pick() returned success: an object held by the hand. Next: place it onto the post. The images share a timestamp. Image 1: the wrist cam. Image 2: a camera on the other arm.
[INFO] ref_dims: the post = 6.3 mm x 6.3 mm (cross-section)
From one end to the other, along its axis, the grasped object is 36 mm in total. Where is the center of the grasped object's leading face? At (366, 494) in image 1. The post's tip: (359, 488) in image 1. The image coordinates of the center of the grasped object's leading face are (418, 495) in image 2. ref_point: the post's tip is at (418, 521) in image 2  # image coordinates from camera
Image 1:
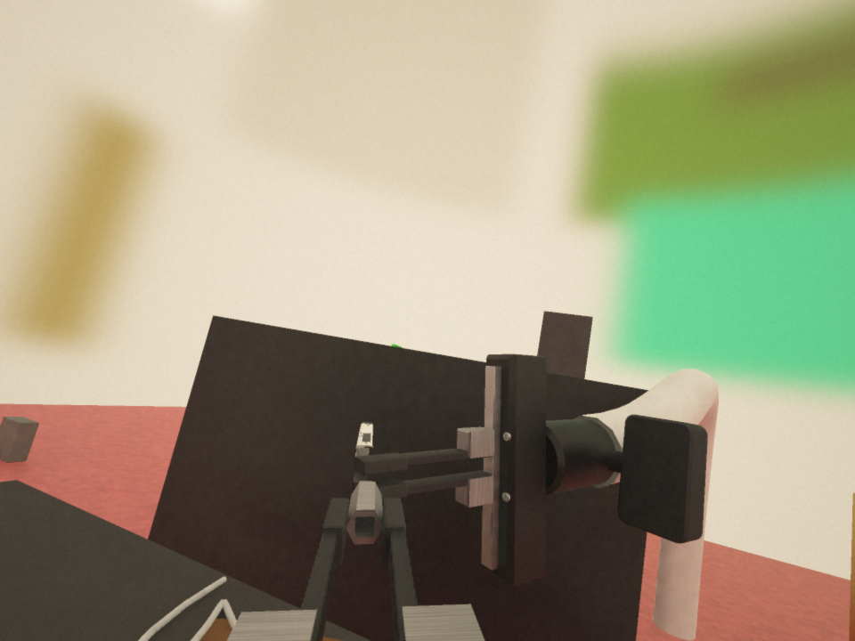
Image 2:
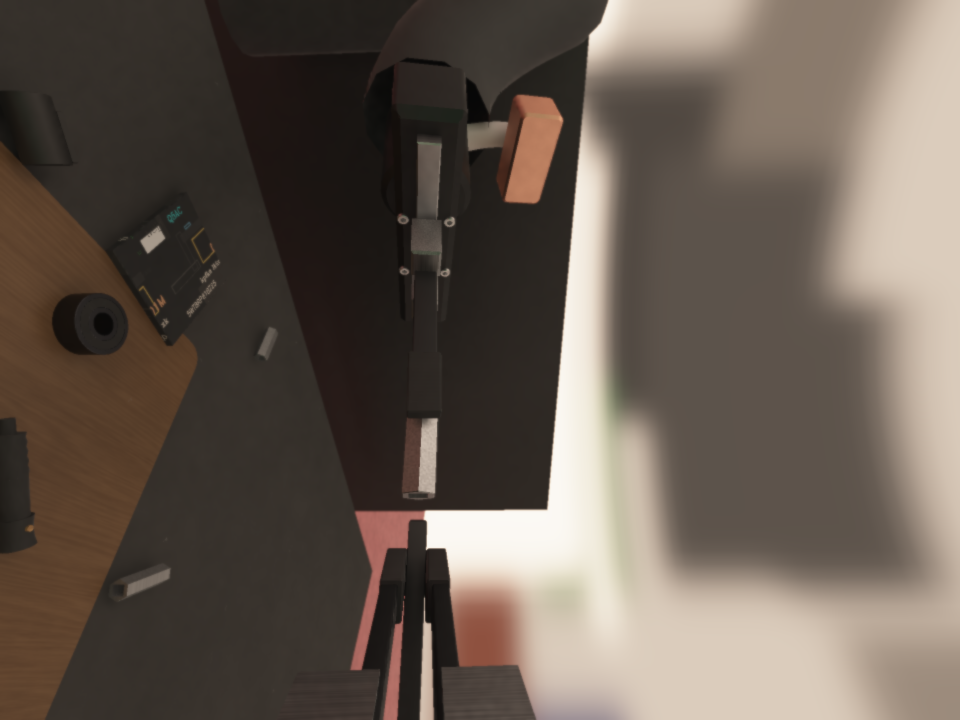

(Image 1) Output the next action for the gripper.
Move the object 3.2 mm left. Then slide it straight on.
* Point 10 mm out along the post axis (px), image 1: (359, 495)
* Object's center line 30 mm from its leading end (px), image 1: (365, 520)
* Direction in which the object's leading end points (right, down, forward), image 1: [-0.13, 0.12, 0.98]
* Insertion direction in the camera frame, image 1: [-0.13, 0.12, 0.98]
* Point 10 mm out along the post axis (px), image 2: (419, 491)
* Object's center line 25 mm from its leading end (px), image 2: (421, 427)
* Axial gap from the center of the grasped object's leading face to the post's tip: 7.8 mm
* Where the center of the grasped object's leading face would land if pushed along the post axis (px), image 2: (417, 519)
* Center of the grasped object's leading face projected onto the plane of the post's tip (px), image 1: (366, 489)
